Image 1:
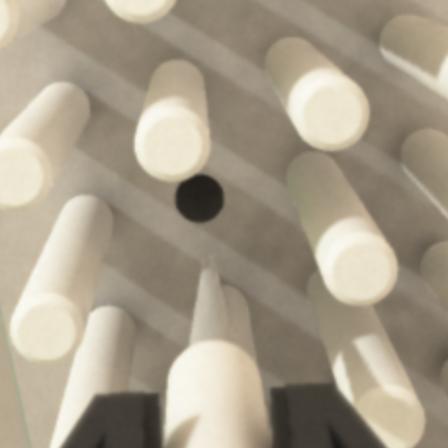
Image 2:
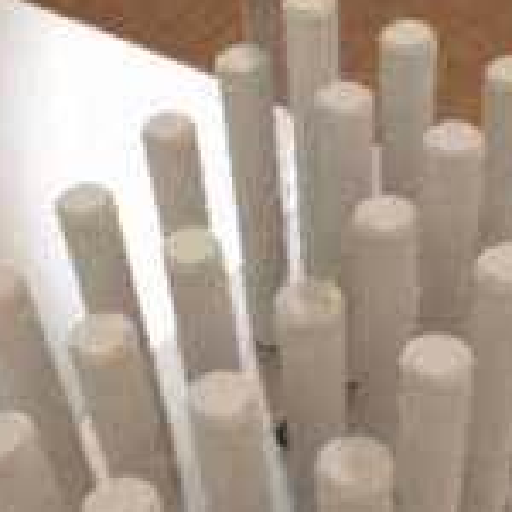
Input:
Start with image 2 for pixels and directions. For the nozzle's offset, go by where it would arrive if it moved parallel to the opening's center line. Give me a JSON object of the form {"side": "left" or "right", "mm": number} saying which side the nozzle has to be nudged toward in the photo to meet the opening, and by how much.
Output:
{"side": "left", "mm": 0.8}
